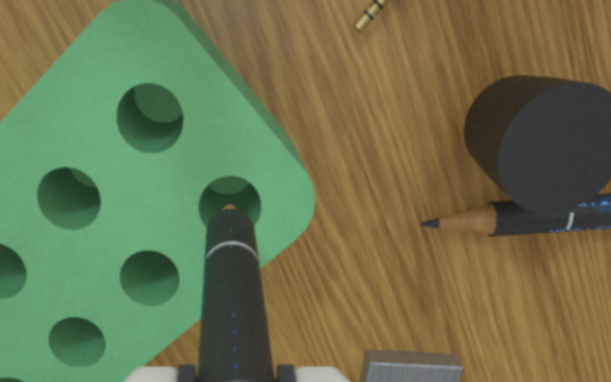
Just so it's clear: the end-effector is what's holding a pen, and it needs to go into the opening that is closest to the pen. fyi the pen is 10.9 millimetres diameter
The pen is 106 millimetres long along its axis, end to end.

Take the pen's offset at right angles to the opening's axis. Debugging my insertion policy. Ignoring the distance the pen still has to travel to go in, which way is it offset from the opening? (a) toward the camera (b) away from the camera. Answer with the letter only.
a

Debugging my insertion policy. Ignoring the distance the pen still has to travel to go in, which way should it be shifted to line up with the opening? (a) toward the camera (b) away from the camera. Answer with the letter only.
b
